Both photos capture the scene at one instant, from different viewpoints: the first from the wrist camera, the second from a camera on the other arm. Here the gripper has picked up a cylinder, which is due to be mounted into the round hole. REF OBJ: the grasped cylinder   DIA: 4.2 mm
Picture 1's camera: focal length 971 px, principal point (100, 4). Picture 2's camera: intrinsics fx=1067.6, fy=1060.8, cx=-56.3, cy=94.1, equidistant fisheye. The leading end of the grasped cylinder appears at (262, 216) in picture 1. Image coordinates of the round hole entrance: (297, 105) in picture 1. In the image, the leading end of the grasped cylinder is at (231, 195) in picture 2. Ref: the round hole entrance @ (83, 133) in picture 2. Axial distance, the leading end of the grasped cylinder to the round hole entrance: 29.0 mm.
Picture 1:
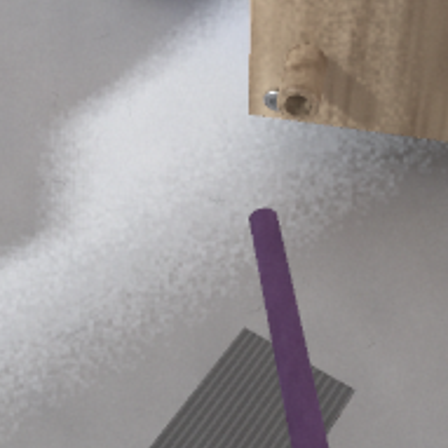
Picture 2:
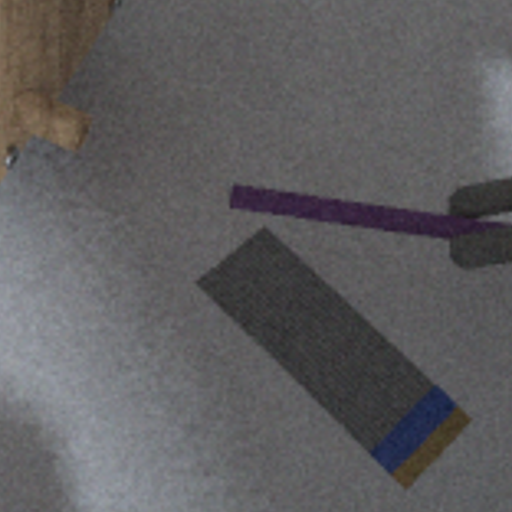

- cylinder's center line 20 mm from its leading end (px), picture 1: (286, 329)
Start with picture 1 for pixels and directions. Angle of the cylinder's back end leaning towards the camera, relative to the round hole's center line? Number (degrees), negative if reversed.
3
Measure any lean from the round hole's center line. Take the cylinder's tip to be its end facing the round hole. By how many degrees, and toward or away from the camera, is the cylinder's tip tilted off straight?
3 degrees, away from the camera.
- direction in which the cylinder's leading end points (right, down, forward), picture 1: [-0.01, -0.55, 0.84]
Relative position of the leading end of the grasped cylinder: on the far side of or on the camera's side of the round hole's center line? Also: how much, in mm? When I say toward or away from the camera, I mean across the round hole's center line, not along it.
2 mm to the camera's side
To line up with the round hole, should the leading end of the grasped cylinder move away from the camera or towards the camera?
away
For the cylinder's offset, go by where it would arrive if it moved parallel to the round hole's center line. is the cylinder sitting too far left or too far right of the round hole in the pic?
too far left
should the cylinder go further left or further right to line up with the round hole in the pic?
further right
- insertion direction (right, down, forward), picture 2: [-0.85, -0.37, 0.36]
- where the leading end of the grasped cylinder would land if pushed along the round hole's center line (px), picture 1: (289, 93)
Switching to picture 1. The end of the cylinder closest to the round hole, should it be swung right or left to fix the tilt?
It should be swung right.
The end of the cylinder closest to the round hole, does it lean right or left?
It leans left.
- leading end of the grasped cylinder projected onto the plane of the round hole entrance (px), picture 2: (80, 131)
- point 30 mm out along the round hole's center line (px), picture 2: (237, 199)
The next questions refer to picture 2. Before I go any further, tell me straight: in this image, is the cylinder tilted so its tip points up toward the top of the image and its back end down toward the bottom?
No
